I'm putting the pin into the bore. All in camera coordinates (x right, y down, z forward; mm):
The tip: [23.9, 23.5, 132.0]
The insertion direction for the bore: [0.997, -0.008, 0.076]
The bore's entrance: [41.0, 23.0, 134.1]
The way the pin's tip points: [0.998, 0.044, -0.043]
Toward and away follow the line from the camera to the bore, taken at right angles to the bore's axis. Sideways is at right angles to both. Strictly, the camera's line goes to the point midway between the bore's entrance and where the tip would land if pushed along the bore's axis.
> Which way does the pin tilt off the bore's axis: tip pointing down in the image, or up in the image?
Down

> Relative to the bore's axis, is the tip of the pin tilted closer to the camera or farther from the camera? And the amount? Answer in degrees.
6° closer

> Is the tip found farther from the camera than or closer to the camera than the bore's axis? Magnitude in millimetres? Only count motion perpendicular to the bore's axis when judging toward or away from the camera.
0.7 mm closer
